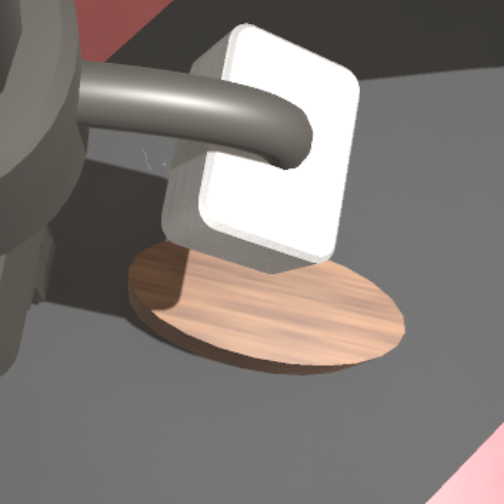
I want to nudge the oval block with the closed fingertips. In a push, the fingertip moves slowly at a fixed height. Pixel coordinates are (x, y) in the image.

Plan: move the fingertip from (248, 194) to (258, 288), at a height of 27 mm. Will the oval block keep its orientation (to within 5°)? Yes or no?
Yes
